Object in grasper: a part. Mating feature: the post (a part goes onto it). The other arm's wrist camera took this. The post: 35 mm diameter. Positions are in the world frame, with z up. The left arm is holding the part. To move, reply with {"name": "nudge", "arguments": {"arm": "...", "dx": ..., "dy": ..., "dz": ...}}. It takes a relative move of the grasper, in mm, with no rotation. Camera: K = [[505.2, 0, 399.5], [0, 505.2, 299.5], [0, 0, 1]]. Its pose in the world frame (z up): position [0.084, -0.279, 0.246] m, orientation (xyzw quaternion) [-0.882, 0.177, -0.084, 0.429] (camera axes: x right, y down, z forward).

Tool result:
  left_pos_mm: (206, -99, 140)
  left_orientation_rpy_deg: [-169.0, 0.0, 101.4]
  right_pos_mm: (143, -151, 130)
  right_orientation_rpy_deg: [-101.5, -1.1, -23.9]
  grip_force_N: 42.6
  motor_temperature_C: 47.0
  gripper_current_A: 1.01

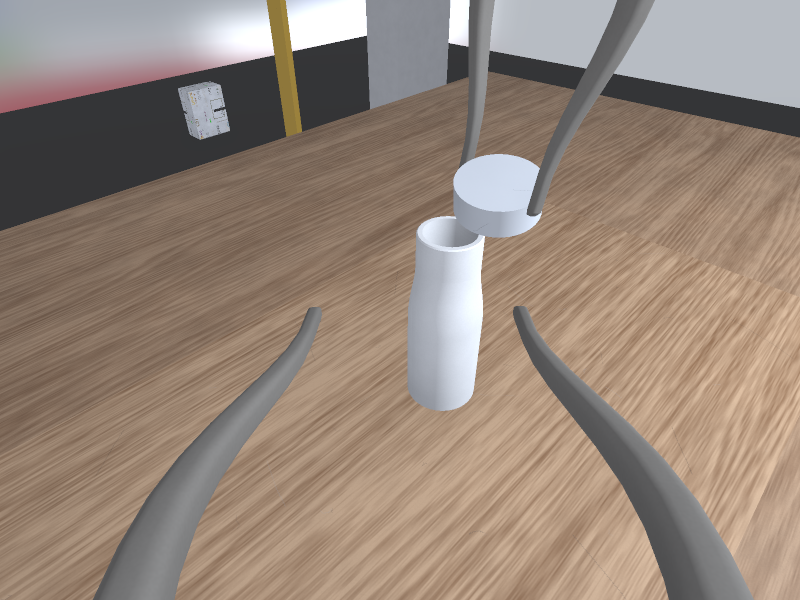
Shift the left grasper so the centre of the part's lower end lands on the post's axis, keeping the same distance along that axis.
{"name": "nudge", "arguments": {"arm": "left", "dx": -16, "dy": 15, "dz": 0}}
